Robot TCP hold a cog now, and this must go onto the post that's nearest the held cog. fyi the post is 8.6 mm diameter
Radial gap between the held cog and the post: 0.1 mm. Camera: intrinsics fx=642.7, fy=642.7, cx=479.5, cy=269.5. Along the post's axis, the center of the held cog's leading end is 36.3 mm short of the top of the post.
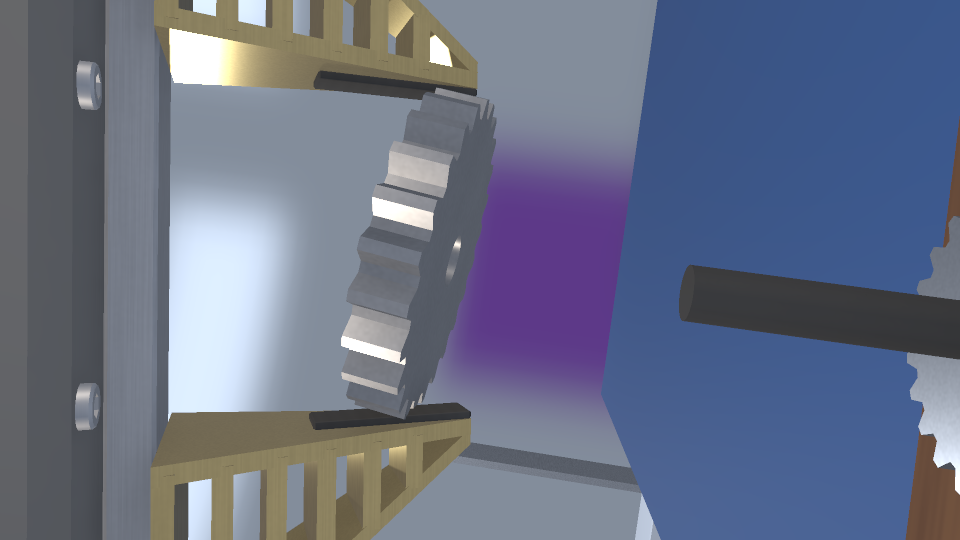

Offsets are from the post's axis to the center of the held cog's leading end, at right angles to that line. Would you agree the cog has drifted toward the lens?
No

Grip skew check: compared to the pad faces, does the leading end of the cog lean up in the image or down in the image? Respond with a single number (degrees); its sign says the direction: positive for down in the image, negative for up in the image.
13.6

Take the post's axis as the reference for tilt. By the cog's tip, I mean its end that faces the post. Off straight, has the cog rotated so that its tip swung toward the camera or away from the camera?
Toward the camera

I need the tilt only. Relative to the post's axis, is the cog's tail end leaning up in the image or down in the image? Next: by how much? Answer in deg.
7.1 deg up

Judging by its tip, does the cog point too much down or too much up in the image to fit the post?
down
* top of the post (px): [686, 292]
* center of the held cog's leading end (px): [453, 261]
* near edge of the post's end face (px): [693, 293]
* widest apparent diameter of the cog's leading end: 293 px
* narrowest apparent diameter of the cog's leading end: 46 px
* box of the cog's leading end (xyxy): [404, 119, 492, 402]
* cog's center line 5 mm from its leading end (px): [424, 253]
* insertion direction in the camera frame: [0.99, 0.13, -0.08]
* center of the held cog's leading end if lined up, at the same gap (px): [449, 260]
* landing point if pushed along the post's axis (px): [678, 291]
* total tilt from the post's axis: 7.3 deg
